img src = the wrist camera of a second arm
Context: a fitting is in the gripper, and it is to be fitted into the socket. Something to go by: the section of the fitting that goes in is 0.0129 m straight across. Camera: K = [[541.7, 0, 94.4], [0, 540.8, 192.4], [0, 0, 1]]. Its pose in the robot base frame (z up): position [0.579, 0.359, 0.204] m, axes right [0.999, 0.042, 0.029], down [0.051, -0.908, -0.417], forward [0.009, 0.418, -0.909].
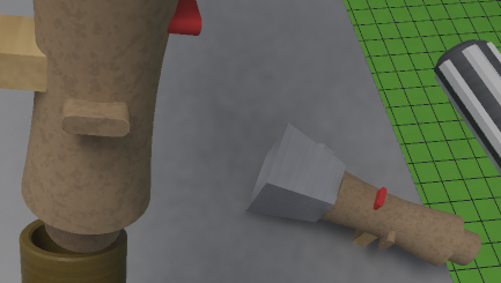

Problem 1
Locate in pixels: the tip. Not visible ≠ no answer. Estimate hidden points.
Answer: (82, 225)

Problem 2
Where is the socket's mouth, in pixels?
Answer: (73, 233)

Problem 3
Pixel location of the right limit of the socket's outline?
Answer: (115, 232)

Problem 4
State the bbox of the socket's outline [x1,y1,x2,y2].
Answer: [31, 216, 115, 252]

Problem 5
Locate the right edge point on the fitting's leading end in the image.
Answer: (118, 226)

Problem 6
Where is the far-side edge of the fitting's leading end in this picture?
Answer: (83, 201)

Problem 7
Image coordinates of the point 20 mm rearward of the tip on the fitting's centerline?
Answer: (91, 130)

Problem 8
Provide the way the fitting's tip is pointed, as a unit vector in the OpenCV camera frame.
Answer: [-0.08, 0.74, 0.67]

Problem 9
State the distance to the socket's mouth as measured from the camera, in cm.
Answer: 9.5 cm

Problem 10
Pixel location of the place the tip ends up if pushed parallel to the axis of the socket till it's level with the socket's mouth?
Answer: (82, 238)

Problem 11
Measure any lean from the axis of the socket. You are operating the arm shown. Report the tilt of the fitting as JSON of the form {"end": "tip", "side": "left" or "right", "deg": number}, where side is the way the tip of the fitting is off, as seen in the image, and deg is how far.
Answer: {"end": "tip", "side": "left", "deg": 4}

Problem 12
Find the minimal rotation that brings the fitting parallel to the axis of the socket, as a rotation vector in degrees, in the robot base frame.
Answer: [-21, -4, 3]

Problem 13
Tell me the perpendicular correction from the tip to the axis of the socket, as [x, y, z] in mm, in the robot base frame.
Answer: [-1.7, 1.3, -1.4]

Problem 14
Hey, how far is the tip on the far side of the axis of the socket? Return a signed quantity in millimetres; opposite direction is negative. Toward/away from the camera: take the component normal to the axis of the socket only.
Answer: -2

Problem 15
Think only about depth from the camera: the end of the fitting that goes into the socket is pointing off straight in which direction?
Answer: Away from the camera

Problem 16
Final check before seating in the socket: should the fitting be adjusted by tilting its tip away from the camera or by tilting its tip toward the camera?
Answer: It should be adjusted by tilting its tip 21° toward the camera.

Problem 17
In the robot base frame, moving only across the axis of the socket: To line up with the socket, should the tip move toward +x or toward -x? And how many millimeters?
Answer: 2 mm -x

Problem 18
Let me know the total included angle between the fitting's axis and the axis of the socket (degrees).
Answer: 21
